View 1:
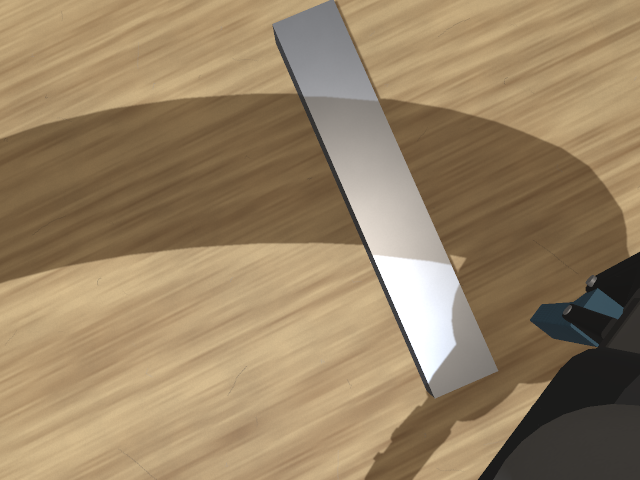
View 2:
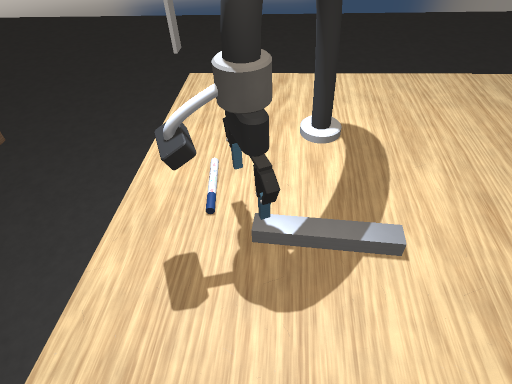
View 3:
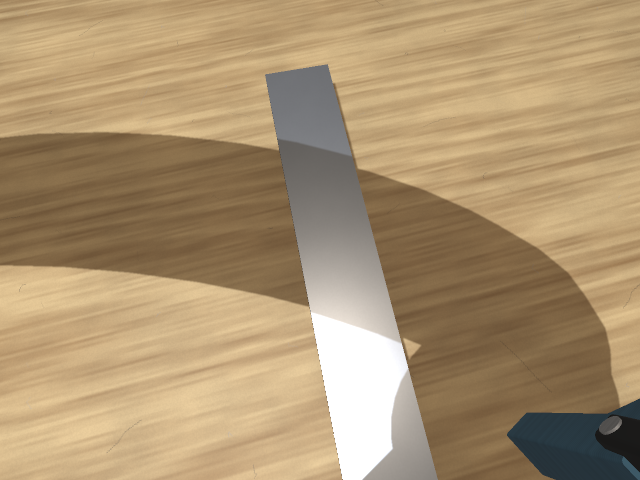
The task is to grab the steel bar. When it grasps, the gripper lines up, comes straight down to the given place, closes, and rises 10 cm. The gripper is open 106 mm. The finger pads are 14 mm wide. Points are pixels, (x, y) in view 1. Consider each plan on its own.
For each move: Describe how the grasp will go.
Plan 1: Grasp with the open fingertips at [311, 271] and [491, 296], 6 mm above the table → It swings in the fingers, since they grip too far from its center of mass.
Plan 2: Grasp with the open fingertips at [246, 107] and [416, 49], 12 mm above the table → It swings in the fingers, since they grip too far from its center of mass.
